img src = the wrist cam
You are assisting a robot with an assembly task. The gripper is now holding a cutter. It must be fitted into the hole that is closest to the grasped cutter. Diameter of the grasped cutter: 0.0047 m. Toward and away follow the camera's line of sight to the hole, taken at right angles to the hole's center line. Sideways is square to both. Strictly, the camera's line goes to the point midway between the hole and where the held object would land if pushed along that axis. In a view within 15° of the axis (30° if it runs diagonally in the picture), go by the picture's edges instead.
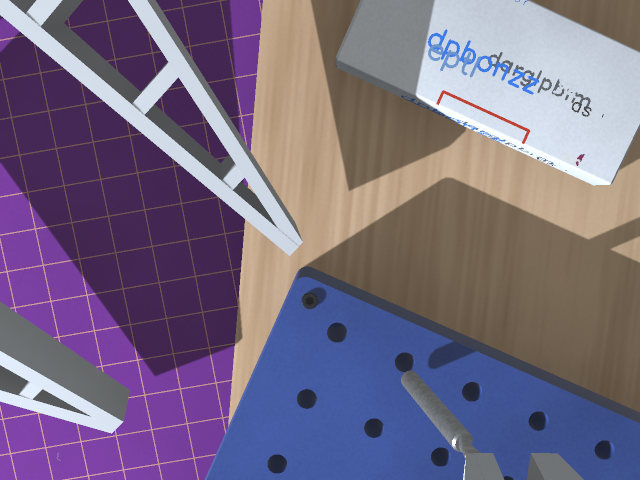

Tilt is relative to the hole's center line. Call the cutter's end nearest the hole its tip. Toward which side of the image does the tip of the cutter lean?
Left
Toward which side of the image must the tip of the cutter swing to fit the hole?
Right
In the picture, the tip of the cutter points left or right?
left
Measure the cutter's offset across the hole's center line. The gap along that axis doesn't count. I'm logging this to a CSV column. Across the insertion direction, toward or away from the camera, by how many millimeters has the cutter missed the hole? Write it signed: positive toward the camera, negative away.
-3.1
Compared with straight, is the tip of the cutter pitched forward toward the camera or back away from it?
The tip is pitched forward toward the camera.
